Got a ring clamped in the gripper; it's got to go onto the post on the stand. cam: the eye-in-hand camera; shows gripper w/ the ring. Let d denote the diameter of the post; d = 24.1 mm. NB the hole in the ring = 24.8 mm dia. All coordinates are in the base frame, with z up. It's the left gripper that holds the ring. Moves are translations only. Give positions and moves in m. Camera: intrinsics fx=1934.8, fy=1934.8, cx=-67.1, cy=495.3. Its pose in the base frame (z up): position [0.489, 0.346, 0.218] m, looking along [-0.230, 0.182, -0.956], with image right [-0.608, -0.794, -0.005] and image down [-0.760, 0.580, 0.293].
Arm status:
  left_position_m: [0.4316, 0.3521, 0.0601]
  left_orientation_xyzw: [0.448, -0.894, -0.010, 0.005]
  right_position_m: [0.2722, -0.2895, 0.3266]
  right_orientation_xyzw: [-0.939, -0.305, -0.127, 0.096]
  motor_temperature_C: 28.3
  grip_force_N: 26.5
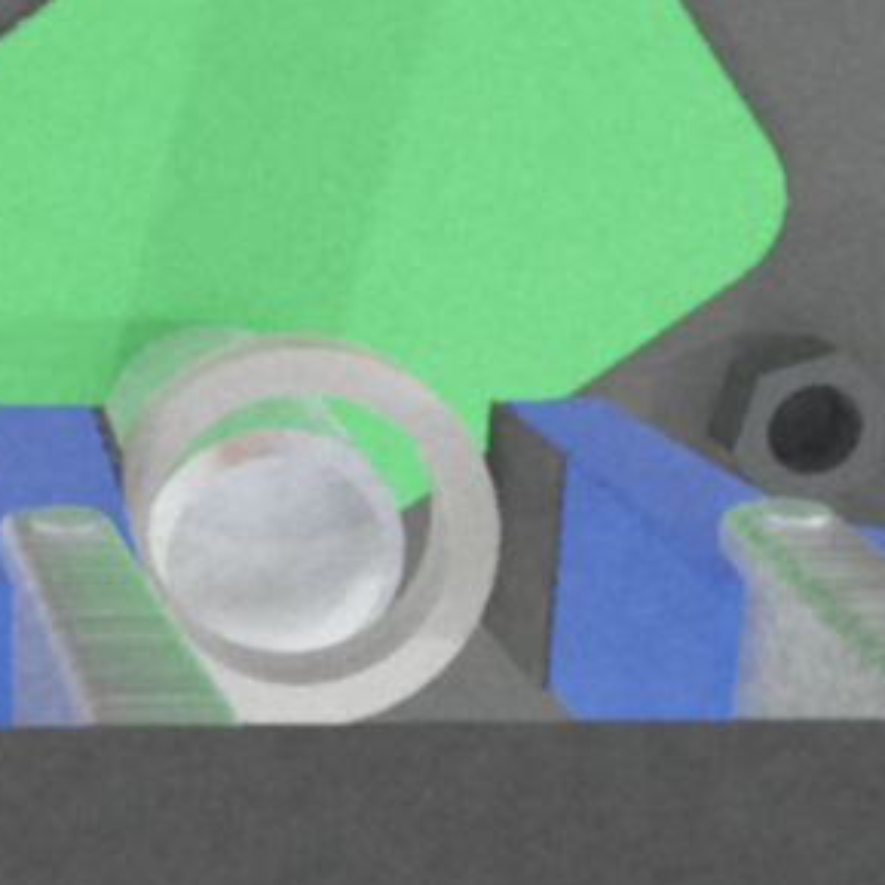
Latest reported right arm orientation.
[-0.939, -0.305, -0.127, 0.096]

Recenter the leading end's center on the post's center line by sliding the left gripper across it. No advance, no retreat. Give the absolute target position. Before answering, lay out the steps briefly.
Now at [0.4316, 0.3521, 0.0601]
Move by [-0.0047, 0.0036, 0.0000]
x: 0.4316 - 0.0047 = 0.4269
y: 0.3521 + 0.0036 = 0.3557
z: 0.0601 + 0.0000 = 0.0601
Final answer: [0.4269, 0.3557, 0.0601]

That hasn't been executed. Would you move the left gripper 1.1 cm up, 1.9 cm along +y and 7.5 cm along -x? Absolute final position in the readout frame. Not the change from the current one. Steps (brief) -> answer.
Now at [0.4316, 0.3521, 0.0601]
Move by [-0.0750, 0.0190, 0.0110]
x: 0.4316 - 0.0750 = 0.3566
y: 0.3521 + 0.0190 = 0.3711
z: 0.0601 + 0.0110 = 0.0711
Final answer: [0.3566, 0.3711, 0.0711]
